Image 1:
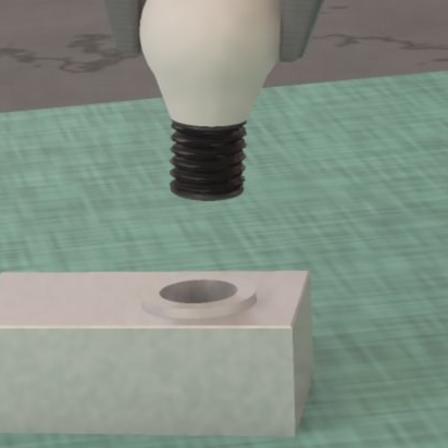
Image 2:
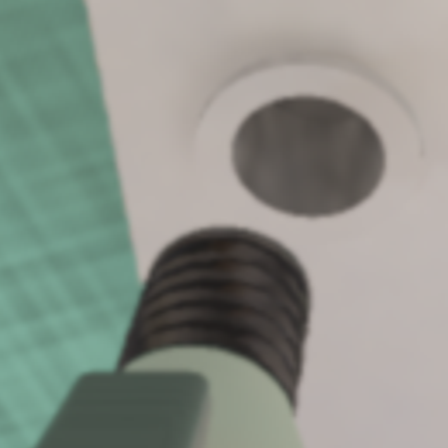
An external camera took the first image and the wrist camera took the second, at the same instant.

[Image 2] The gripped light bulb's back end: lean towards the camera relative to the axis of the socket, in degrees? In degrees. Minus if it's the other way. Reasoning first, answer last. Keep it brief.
If it were straight, the gripped light bulb would be seen about 46° from end-on
It's seen about 42° from end-on
Its back end leans 46 - 42 = 4° towards the camera, so its leading end points away from the camera
=> 4

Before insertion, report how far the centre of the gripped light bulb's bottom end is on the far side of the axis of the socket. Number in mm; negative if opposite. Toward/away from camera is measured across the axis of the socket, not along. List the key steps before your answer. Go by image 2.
Image 2: leading end at [229, 290], socket at [308, 158]
Image 1: leading end at [206, 191], socket at [198, 291]
Let g be the gap along the axis, d the offset away from image 2's camera, and s the offset to the right in image 2
s ≈ -5.3 mm
In image 2 it looks 13.5 mm out along the axis: 0.65 g + 0.76 d + 0.02 s = 13.5
In image 1 it looks 22.1 mm out along the axis: 0.95 g + 0.12 d - 0.28 s = 22.1
Solving: g = 21.8 mm, d = -0.7 mm
=> -0.7

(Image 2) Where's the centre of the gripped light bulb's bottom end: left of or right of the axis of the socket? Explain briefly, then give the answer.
Leading end at [229, 290], socket at [308, 158]
Gap along the axis ≈ 21.7 mm
Pushed straight in, it lands at [262, 144]
Its miss has a component of 47.9 px left
Scale that way ≈ 8.99 px/mm
Offset = 47.9 / 8.99 = 5.3 mm
=> Left
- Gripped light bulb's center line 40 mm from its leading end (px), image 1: [212, 12]
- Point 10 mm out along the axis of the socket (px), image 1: [196, 248]
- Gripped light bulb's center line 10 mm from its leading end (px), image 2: [211, 365]
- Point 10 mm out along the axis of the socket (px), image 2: [297, 220]
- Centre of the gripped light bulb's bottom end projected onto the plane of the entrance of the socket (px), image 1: [210, 284]
